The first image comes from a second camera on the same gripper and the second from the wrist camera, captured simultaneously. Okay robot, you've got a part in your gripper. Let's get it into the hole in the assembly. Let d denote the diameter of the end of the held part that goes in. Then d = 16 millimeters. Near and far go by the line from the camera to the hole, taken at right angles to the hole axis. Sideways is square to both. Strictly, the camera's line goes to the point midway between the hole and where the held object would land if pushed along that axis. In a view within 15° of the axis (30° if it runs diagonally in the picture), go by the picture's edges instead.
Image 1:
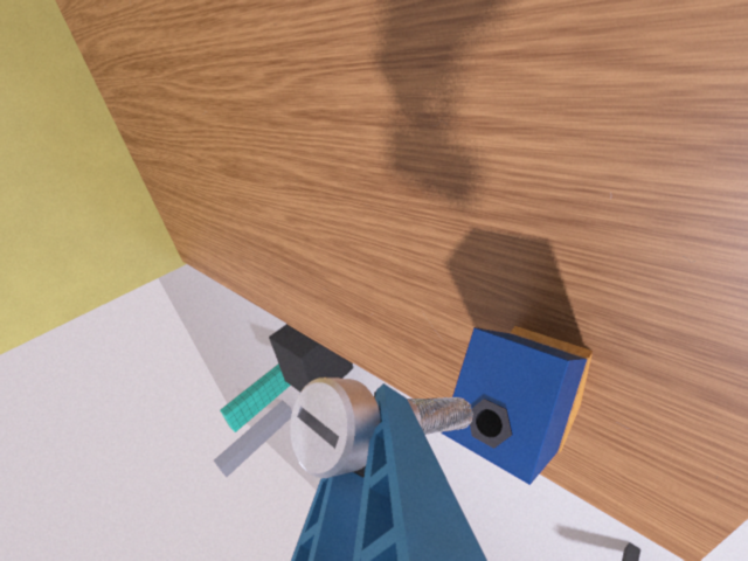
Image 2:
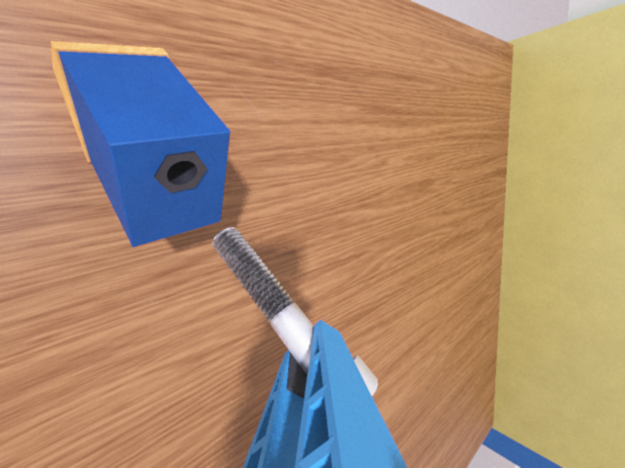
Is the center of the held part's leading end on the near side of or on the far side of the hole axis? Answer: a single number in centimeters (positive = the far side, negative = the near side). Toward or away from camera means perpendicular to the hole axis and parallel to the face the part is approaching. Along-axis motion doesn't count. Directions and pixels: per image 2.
1.1

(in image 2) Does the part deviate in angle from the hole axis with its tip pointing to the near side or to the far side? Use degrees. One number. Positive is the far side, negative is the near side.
-5

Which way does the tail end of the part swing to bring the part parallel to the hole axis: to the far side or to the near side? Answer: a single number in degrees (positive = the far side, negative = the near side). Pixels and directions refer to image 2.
-5

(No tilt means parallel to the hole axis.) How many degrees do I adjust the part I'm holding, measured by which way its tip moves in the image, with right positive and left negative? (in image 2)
3°

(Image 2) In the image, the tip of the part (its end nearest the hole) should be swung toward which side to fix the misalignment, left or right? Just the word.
right

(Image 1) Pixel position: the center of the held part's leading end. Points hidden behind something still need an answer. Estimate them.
(459, 412)

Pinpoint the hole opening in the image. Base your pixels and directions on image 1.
(488, 423)

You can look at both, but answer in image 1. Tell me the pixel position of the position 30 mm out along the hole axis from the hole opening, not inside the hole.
(470, 431)

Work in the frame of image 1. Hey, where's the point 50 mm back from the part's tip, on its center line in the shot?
(407, 417)

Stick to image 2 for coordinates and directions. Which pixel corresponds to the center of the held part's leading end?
(224, 236)

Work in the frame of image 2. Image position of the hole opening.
(182, 173)

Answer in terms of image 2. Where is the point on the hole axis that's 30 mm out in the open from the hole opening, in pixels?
(206, 209)

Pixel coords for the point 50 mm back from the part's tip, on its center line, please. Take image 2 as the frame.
(280, 310)

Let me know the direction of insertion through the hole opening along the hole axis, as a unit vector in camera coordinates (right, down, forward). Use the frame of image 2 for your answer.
[-0.59, -0.70, 0.39]

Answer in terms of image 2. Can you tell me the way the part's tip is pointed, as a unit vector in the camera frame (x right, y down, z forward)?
[-0.63, -0.71, 0.31]

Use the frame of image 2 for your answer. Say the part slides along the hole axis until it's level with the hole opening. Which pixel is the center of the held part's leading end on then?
(190, 185)

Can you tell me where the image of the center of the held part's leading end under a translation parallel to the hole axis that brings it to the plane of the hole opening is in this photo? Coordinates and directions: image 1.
(486, 404)
